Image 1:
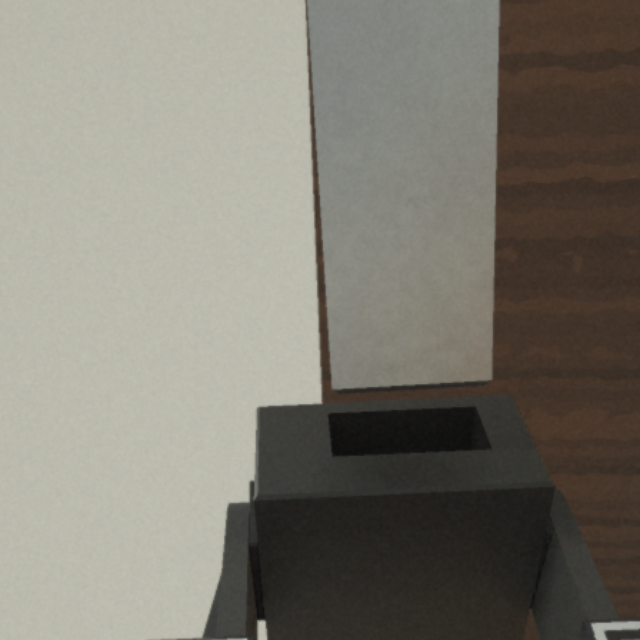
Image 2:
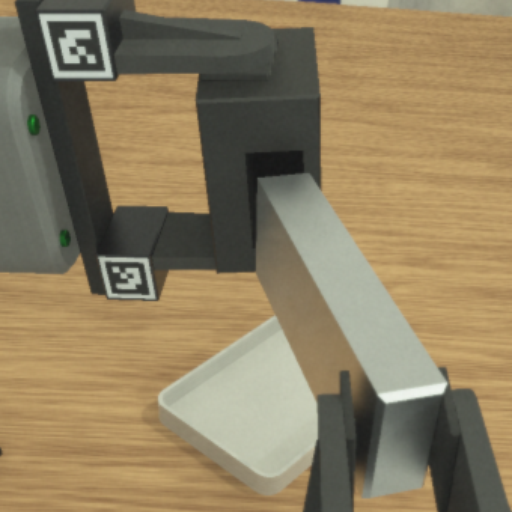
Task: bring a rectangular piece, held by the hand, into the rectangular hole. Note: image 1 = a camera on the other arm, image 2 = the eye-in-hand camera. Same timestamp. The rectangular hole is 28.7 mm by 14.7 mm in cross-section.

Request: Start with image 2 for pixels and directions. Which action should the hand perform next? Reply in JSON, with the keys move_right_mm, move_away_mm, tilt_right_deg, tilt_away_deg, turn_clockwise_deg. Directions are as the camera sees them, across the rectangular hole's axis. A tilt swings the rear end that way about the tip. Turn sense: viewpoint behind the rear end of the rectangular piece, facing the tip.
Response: {"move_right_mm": -0.8, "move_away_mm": -0.1, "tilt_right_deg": -15, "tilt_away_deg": 3, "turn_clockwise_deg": -5}
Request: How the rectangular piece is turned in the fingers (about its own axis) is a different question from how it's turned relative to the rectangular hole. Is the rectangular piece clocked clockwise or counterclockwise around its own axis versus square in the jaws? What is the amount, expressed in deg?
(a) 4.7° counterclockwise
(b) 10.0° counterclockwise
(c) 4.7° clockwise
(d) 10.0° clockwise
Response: c
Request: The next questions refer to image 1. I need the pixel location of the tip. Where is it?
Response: x=409, y=382
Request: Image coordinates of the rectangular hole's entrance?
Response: x=406, y=430
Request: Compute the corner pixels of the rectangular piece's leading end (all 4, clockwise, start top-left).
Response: x=341, y=378, x=475, y=370, x=483, y=385, x=339, y=394
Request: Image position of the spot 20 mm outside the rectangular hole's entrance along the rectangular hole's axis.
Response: x=412, y=331
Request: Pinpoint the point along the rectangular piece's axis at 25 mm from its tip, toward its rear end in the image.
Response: x=405, y=234
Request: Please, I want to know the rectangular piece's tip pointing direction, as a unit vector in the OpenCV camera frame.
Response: [0.08, 0.91, 0.40]
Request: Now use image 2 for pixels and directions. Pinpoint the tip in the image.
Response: x=280, y=222
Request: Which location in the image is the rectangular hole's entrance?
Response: x=276, y=201
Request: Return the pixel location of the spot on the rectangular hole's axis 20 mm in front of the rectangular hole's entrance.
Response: x=277, y=245
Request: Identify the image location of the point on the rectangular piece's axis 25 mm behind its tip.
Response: x=309, y=275
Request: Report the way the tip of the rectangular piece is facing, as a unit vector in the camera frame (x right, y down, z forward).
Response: [-0.28, -0.66, 0.69]
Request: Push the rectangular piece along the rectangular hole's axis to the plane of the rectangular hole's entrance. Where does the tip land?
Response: x=279, y=202
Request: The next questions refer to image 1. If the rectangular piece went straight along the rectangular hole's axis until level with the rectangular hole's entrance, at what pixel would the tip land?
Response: x=406, y=428
